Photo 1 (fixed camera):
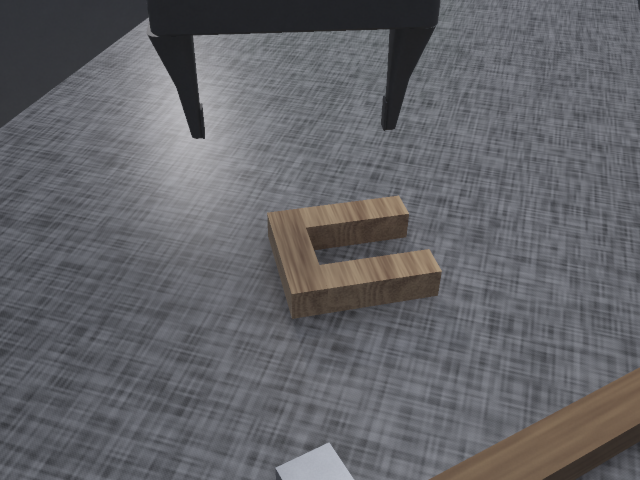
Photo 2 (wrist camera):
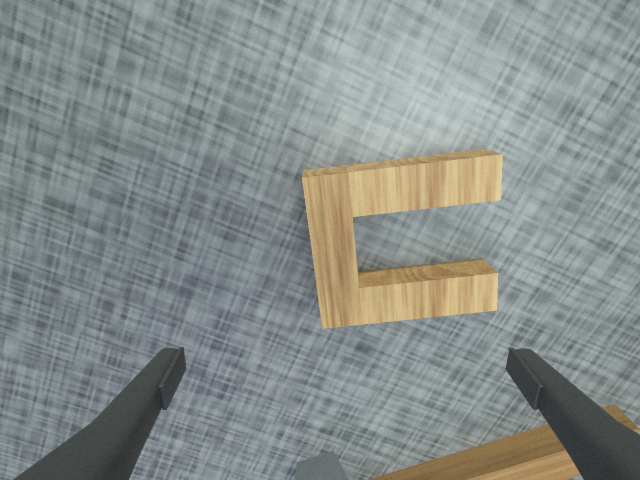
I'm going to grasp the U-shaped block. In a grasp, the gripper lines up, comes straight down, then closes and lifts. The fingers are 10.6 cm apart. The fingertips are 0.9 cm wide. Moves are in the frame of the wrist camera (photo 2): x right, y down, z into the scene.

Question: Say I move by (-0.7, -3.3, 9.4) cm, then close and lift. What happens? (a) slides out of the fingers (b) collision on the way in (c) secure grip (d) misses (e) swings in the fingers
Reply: c

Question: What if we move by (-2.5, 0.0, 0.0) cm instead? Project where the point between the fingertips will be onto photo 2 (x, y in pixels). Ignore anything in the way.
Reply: (269, 357)

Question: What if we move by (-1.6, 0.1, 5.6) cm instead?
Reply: (305, 325)
